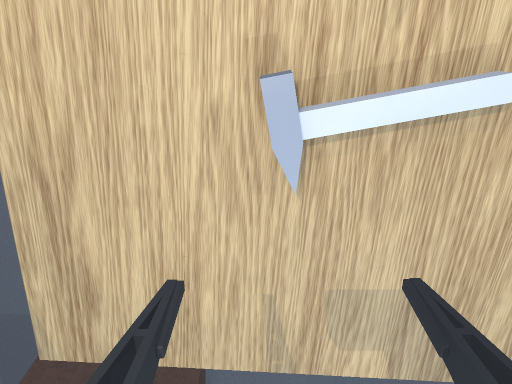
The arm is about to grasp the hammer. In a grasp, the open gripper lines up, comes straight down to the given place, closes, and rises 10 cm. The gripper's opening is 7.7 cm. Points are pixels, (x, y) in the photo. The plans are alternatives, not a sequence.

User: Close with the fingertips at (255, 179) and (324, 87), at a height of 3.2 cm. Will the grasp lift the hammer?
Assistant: No.

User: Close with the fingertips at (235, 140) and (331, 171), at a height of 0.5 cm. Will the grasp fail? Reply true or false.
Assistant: false

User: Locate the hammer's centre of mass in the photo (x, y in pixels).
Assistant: (295, 121)

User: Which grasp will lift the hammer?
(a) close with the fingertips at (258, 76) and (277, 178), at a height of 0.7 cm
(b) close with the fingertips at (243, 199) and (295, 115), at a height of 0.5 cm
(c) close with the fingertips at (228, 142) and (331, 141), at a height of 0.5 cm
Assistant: (c)

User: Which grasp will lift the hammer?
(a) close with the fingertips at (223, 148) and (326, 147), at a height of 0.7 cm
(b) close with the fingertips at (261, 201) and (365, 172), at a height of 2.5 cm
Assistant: (a)

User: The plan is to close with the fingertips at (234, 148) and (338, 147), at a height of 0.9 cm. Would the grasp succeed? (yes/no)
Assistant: yes
